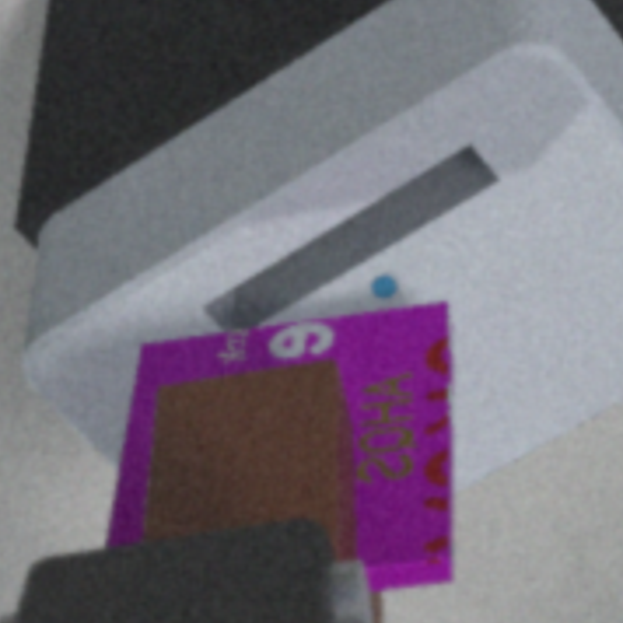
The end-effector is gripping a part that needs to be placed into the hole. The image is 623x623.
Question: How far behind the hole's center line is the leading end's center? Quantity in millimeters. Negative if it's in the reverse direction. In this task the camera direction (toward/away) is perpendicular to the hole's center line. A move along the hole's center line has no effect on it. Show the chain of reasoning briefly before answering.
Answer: Leading end at (296, 332), hole at (348, 244)
Gap along the axis ≈ 7.6 mm
Pushed straight in, it lands at (295, 274)
Its miss has a component of 28.6 px away from the viewer
Scale that way ≈ 10.32 px/mm
Offset = 28.6 / 10.32 = 2.8 mm
Answer: +2.8

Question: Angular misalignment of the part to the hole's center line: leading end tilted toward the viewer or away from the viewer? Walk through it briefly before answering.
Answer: If it were straight, the part would be seen about 37° from end-on
It's seen about 33° from end-on
Its rear end leans 37 - 33 = 4° toward the viewer, so its leading end points away from the viewer
Answer: Away

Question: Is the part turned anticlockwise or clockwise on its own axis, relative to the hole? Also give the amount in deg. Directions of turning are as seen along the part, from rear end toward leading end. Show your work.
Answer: Across its leading end, its midline runs from (144, 353) to (450, 310)
Matched to the hole, that would run from (173, 405) to (424, 256)
So it's rolled about 25° clockwise
Answer: Clockwise, 25 deg

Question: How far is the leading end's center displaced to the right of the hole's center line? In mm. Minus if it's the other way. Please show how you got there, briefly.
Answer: Leading end at (296, 332), hole at (348, 244)
Gap along the axis ≈ 7.6 mm
Pushed straight in, it lands at (295, 274)
Its miss has a component of 52.9 px to the left
Scale that way ≈ 12.65 px/mm
Offset = 52.9 / 12.65 = 4.2 mm
Answer: -4.2

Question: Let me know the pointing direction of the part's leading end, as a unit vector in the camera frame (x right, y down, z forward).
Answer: [0.03, -0.53, 0.84]

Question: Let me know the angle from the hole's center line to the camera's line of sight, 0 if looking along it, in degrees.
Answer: 35 deg
